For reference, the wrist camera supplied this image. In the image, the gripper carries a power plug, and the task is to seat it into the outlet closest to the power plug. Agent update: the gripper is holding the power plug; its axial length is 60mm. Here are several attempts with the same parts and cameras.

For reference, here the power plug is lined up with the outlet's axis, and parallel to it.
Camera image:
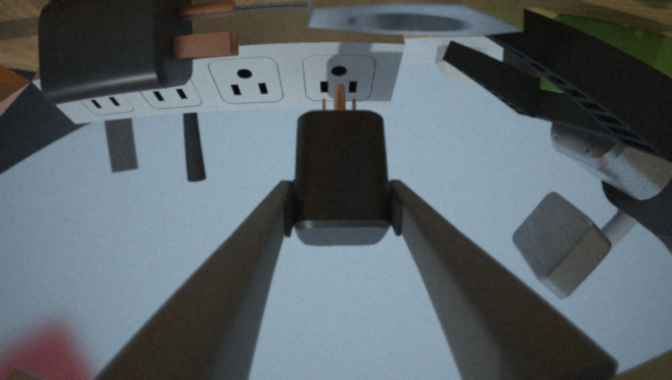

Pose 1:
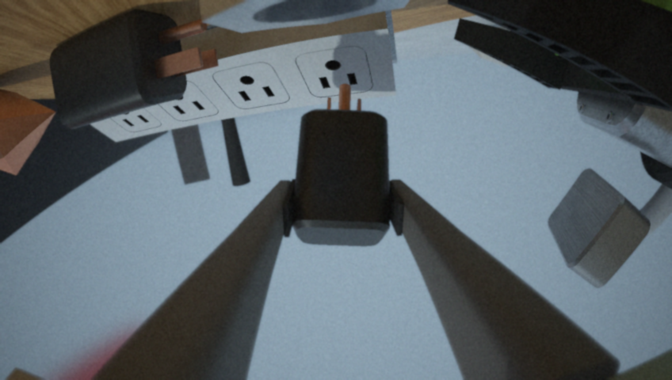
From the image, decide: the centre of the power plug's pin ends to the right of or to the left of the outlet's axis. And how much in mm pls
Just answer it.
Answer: 3.7 mm right

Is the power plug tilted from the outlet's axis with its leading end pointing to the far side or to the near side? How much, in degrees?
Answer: 0°

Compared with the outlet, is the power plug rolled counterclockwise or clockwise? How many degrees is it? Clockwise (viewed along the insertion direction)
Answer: 13° clockwise

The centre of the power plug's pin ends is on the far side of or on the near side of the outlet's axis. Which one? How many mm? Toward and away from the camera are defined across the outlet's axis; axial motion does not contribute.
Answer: 0.8 mm to the near side
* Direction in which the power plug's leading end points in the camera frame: [0.04, -0.94, 0.35]
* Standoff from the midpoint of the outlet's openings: 12.1 mm

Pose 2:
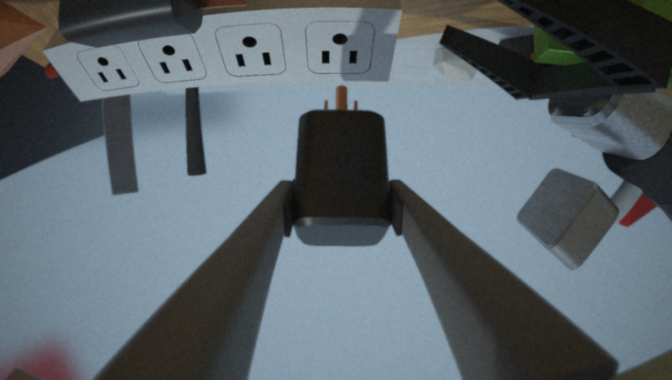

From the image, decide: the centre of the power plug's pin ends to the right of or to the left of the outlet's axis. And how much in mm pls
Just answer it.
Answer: 0.0 mm

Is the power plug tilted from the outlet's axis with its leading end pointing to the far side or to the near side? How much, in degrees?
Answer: 3° to the near side

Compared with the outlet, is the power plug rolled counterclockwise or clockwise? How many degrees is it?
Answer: 0°

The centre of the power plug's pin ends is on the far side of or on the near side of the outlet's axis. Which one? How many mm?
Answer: 6.5 mm to the far side
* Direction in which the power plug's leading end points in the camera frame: [0.01, -0.92, 0.39]
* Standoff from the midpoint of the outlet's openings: 23.6 mm

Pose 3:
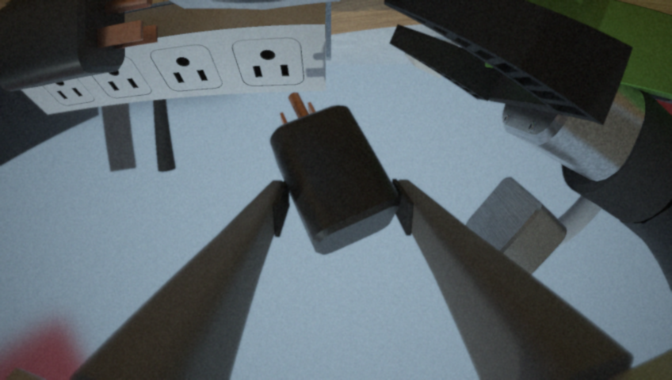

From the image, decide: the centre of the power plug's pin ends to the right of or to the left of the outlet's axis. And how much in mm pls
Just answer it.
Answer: 12.5 mm right

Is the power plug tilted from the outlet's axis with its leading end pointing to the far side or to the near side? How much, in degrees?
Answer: 6° to the far side

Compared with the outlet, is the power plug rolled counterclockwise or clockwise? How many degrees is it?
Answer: 0°

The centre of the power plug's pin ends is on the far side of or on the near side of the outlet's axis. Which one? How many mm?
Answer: 0.2 mm to the far side
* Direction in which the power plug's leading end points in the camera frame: [-0.42, -0.84, 0.34]
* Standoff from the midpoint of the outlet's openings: 21.0 mm

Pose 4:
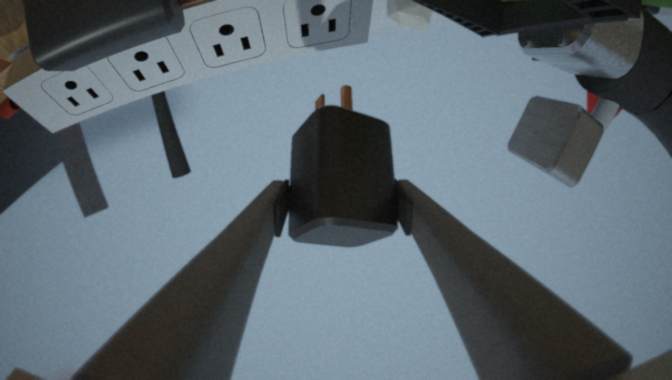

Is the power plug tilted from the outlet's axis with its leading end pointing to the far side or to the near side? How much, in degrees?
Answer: 5° to the far side

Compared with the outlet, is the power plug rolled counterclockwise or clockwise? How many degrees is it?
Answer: 28° clockwise

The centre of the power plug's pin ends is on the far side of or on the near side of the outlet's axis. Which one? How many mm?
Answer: 11.9 mm to the far side
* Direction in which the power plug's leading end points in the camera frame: [-0.01, -0.93, 0.36]
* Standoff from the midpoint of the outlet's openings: 35.0 mm

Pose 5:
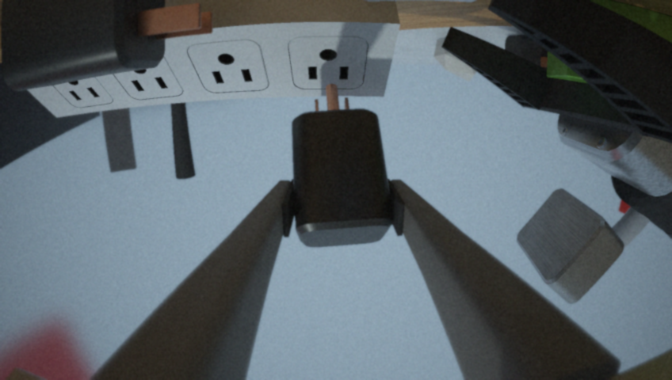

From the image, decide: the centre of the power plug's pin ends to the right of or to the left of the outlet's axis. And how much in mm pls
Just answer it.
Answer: 1.2 mm right

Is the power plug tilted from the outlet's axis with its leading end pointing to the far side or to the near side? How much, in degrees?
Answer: 1° to the near side

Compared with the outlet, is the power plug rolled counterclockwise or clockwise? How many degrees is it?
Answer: 0°

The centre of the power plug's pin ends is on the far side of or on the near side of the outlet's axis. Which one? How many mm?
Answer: 12.6 mm to the far side
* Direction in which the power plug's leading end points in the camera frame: [-0.08, -0.93, 0.35]
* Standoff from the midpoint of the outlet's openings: 5.7 mm
